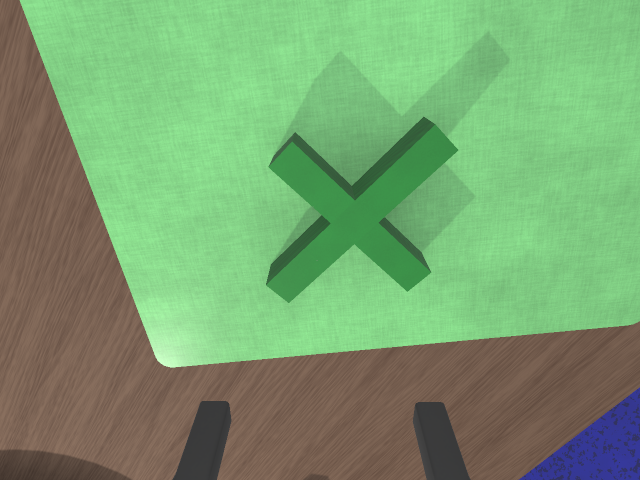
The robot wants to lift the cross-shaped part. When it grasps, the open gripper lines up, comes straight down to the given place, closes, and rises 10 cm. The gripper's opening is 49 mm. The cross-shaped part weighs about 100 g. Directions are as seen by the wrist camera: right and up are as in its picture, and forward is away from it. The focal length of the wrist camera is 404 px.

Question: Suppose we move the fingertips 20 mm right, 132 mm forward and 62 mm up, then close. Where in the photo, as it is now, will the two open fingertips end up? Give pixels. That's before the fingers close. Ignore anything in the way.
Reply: (312, 213) and (395, 214)

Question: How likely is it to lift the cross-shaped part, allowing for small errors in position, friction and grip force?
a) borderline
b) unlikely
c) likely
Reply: c

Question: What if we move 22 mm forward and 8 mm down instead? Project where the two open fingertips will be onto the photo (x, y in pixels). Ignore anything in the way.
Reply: (245, 408) and (397, 409)

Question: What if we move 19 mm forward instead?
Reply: (244, 383) and (399, 384)

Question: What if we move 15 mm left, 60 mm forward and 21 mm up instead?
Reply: (227, 298) and (344, 299)

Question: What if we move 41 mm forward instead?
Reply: (255, 364) and (387, 364)

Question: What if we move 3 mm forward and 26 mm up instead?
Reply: (233, 310) and (410, 311)

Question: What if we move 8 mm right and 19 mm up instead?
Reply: (261, 341) and (444, 342)

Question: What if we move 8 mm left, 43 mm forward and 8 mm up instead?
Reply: (235, 342) and (366, 343)

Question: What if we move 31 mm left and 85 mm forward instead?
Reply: (204, 335) and (306, 336)
